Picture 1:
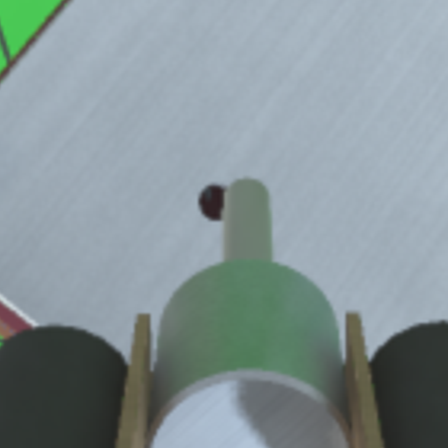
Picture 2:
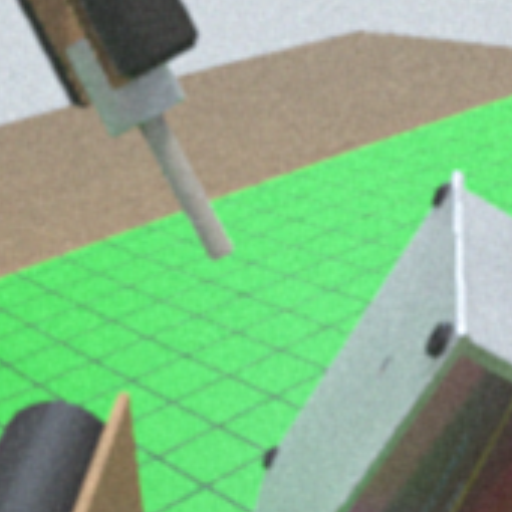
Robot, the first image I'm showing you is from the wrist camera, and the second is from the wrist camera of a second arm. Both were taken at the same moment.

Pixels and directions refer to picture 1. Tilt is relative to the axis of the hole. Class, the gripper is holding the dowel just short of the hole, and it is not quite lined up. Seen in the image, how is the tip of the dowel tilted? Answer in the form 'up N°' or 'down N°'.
up 24°
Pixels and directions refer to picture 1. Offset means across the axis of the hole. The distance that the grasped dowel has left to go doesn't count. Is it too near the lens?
Yes
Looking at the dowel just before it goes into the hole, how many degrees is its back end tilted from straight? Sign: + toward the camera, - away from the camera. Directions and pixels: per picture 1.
+24°
